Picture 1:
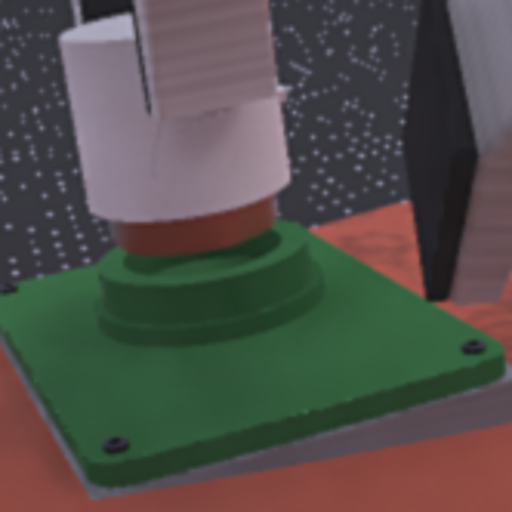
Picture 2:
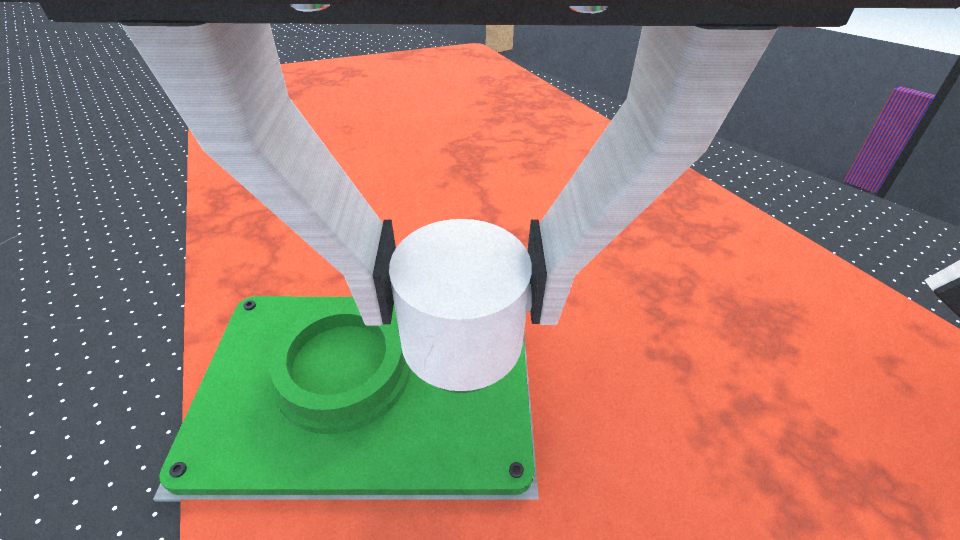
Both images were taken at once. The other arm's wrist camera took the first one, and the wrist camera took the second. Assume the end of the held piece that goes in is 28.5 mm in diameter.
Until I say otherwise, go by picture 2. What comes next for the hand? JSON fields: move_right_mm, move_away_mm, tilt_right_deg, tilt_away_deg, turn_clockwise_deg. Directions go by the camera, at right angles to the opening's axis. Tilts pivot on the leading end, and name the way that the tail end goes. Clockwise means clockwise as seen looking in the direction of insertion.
{"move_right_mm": -37.6, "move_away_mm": 22.4, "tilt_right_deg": 0, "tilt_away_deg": 0, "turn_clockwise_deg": 0}
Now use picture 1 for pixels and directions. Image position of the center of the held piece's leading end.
(196, 230)
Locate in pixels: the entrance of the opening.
(202, 249)
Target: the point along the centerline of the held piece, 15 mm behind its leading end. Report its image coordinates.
(182, 144)
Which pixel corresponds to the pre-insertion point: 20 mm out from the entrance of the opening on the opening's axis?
(186, 153)
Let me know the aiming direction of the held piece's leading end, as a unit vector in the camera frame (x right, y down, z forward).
[0.15, 0.97, 0.21]
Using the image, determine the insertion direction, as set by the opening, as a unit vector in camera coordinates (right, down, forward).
[0.15, 0.97, 0.21]
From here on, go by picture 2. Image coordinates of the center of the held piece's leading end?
(462, 352)
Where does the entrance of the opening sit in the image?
(336, 351)
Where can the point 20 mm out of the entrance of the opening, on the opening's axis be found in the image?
(324, 312)
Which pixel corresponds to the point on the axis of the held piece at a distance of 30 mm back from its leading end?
(461, 281)
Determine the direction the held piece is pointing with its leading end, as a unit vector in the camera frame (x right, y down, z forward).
[-0.01, 0.71, 0.71]
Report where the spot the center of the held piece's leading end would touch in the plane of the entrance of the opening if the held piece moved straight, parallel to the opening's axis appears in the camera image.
(463, 382)
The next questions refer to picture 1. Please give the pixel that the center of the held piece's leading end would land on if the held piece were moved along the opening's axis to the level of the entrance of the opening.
(210, 320)
